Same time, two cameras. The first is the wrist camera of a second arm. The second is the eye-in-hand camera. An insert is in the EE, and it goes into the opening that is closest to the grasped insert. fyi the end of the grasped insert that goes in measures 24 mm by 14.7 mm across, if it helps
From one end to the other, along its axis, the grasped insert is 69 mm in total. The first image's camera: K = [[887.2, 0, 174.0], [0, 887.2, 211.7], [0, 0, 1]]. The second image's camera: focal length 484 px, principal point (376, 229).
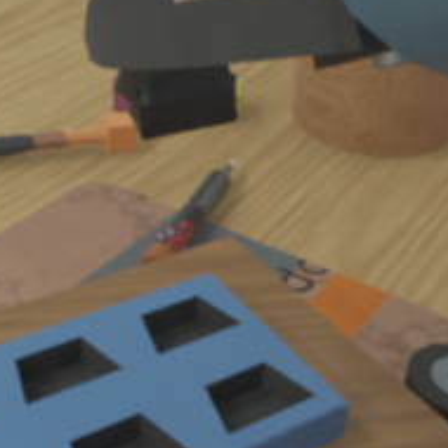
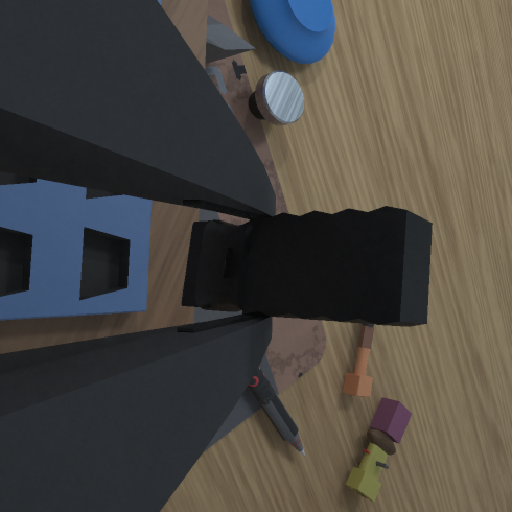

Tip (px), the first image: (177, 123)
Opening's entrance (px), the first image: (184, 321)
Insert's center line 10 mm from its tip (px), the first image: (174, 81)
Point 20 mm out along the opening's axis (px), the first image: (188, 257)
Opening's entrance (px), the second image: (106, 263)
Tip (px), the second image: (206, 266)
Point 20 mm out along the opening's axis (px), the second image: (130, 263)
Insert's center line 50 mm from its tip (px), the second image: (347, 267)
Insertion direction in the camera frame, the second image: [-0.76, 0.04, 0.65]
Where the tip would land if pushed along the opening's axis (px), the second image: (129, 265)
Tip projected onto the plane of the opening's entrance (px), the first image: (170, 303)
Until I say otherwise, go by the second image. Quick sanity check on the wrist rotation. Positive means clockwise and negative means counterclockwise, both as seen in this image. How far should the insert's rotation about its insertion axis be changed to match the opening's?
-7°
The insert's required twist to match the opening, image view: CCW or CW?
CCW
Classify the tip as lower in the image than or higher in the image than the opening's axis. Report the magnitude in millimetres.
Lower, 0.4 mm
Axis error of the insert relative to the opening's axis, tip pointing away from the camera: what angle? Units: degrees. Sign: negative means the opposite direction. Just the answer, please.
-10
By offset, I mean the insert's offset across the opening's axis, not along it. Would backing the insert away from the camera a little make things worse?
Yes
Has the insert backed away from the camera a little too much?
Yes
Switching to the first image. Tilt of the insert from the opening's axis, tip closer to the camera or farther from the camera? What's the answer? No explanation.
Closer
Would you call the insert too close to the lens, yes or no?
No
